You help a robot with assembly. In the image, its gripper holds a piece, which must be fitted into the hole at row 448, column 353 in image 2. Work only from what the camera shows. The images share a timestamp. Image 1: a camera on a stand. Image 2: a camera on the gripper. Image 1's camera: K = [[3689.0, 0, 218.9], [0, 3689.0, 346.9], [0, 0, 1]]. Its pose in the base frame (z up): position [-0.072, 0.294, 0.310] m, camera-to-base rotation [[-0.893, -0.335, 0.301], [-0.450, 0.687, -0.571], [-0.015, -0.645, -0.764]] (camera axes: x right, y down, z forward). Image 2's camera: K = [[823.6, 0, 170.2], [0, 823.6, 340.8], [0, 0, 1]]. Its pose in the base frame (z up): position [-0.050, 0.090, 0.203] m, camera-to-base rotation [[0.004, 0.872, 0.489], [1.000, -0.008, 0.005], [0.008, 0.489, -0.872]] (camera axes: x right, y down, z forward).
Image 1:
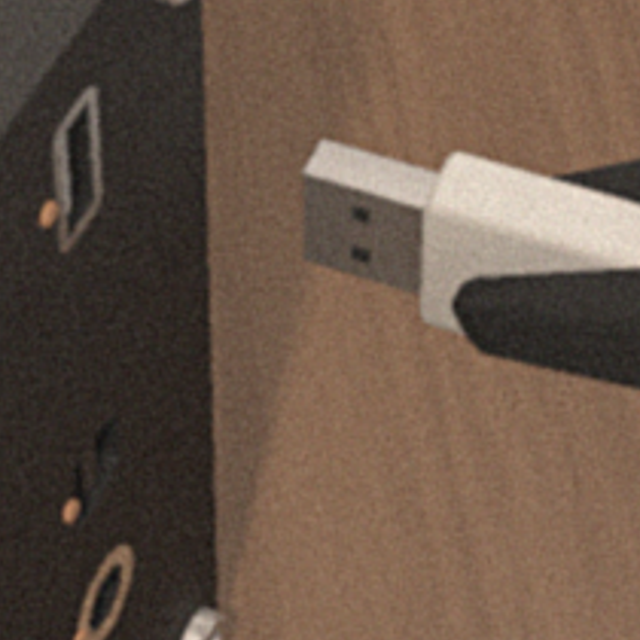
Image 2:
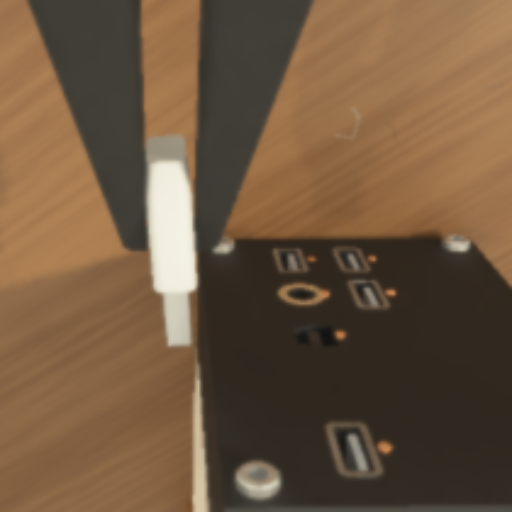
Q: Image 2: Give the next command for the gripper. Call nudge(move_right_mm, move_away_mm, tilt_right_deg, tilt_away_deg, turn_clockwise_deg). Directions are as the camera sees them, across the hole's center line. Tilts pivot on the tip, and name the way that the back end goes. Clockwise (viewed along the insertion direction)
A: nudge(31.7, -23.8, 4, 1, 0)
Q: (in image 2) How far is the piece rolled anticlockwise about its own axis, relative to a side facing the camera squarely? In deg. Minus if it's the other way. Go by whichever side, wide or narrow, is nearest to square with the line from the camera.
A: -1
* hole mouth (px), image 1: (77, 170)
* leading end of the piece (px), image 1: (311, 199)
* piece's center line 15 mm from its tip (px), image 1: (467, 246)
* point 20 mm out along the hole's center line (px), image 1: (301, 251)
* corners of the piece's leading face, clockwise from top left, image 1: (320, 136), (320, 227), (301, 261), (301, 171)
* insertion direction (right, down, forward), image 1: [-0.89, -0.34, 0.30]
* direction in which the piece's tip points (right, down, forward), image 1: [-0.92, -0.29, 0.27]
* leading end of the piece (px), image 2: (179, 330)
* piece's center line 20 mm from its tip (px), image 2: (171, 232)
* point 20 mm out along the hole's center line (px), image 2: (366, 342)
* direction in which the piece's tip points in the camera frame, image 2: [0.07, 0.87, 0.49]
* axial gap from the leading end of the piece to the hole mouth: 7.3 mm
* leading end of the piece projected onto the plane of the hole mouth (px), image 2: (179, 363)
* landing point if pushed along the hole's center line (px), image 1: (238, 173)
